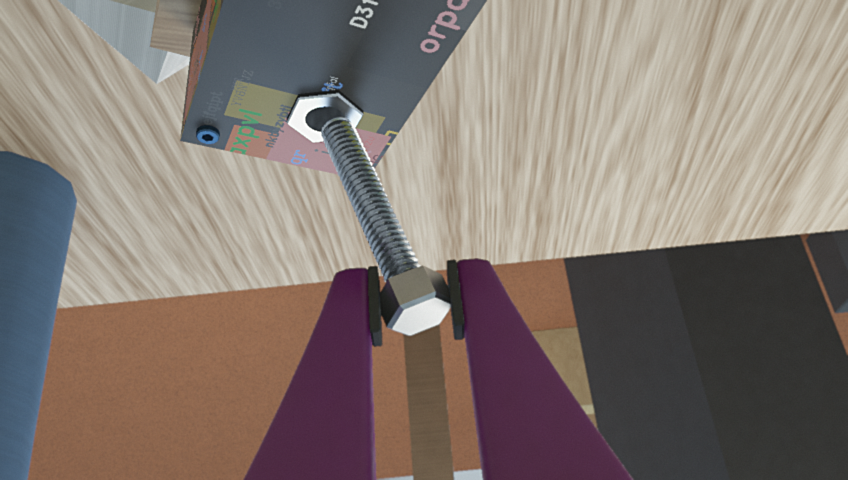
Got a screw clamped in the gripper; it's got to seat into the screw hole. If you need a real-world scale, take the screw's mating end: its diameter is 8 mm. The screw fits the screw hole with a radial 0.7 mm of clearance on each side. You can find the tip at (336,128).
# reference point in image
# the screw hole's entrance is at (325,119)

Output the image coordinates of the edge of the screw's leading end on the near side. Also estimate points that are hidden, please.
(335,117)
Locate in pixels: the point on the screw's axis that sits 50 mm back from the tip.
(415,301)
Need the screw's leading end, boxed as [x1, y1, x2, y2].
[320, 116, 352, 140]
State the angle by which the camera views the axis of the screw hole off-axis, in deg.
49°
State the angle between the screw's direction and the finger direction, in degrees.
19°
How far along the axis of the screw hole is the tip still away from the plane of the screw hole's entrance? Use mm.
2 mm
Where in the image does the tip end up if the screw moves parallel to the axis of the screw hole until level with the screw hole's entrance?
(336,121)
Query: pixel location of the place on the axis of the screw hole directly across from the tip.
(325,127)
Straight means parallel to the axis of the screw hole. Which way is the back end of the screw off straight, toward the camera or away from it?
Toward the camera, by 5°.
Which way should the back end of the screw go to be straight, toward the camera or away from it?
Away from the camera, by 5°.
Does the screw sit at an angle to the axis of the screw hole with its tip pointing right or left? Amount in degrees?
left, 17°
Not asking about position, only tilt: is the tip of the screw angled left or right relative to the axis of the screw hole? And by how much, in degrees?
left, 17°
